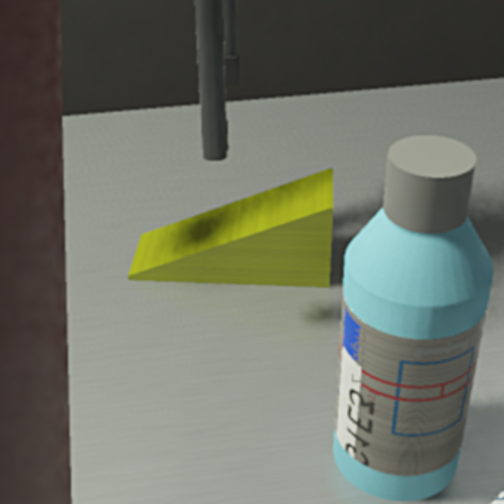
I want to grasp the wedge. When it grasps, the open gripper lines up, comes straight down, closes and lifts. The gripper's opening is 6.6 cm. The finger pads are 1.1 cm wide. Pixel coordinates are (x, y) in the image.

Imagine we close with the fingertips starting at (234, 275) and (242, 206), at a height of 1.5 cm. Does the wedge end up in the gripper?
Yes
